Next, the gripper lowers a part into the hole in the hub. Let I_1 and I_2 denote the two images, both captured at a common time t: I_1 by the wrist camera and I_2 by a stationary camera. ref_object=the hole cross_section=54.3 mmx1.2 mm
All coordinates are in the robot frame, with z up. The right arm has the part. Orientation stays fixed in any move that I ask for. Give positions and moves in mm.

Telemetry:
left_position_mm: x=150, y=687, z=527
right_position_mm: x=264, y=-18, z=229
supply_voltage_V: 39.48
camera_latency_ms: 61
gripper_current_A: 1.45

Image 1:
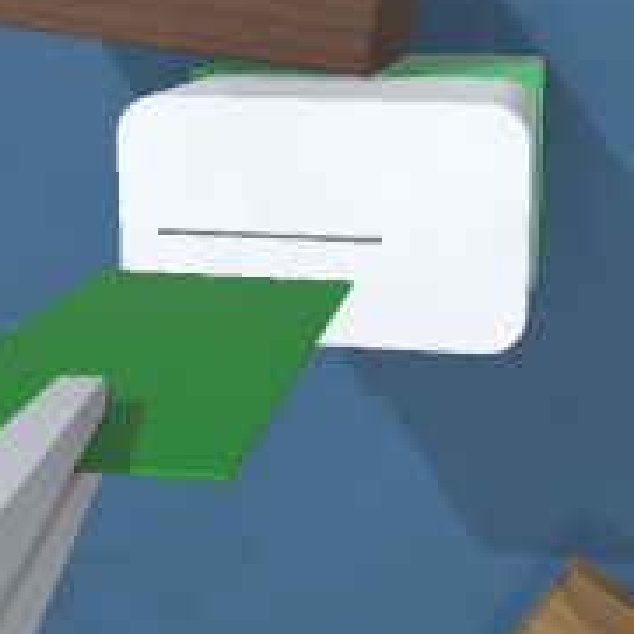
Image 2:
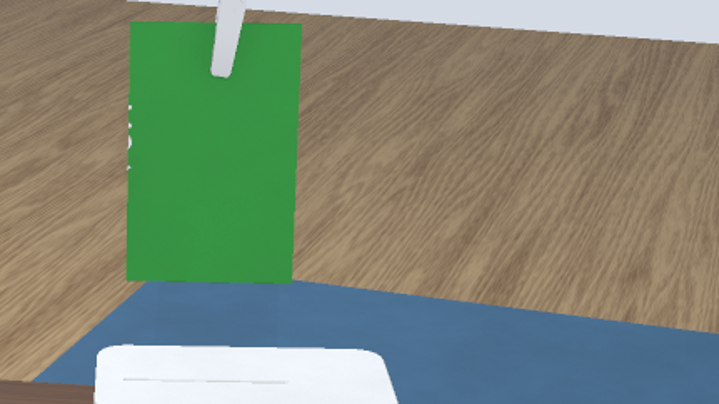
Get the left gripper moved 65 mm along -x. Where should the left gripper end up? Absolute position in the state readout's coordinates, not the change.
x=85, y=687, z=527

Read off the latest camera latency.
61 ms
